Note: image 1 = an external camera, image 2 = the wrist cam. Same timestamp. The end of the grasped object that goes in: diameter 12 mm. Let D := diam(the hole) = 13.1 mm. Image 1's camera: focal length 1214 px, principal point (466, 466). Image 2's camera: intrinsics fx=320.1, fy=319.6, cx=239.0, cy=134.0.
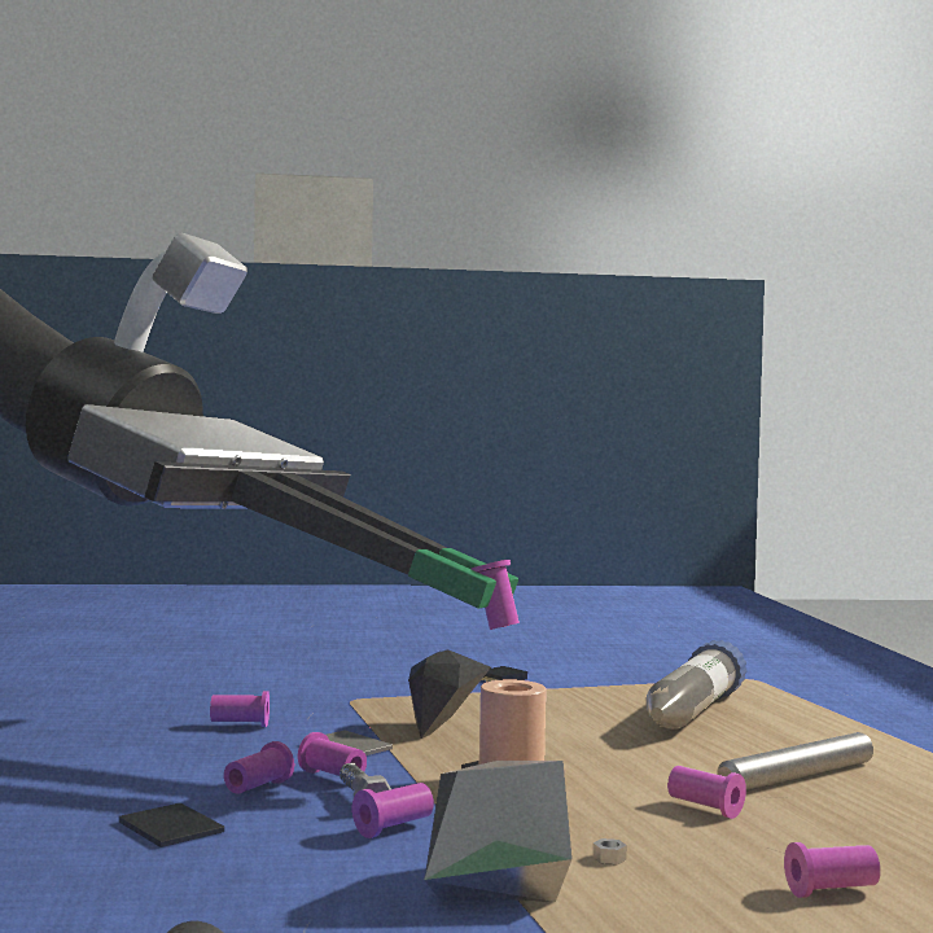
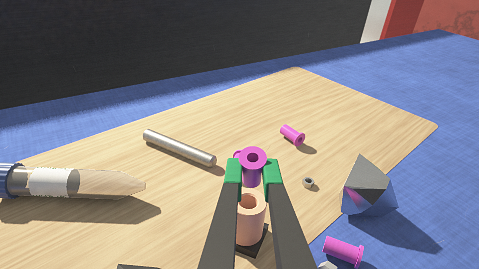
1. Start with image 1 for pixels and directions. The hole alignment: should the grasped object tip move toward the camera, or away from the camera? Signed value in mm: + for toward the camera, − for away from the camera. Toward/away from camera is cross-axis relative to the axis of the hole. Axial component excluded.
1.6

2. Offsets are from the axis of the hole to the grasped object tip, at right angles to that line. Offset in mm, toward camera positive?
-1.6 mm

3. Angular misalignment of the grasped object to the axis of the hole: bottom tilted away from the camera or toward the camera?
Toward
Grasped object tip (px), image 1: (504, 626)
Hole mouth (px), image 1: (513, 686)
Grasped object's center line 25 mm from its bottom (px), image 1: (489, 564)
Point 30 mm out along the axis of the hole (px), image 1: (515, 611)
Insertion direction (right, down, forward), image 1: [-0.02, 1.00, 0.05]
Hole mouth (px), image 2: (248, 200)
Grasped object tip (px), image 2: (251, 179)
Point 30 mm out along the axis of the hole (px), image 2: (252, 167)
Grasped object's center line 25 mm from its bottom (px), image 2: (252, 157)
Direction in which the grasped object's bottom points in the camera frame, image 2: [0.01, 0.62, 0.79]
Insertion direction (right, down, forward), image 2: [-0.06, 0.83, 0.56]
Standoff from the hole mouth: 23.6 mm
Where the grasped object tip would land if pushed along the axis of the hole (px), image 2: (248, 205)
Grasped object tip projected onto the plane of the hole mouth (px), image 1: (503, 685)

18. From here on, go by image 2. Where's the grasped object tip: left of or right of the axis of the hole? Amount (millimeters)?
Right, 0.6 mm

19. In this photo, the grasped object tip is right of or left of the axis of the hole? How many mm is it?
Right, 0.6 mm
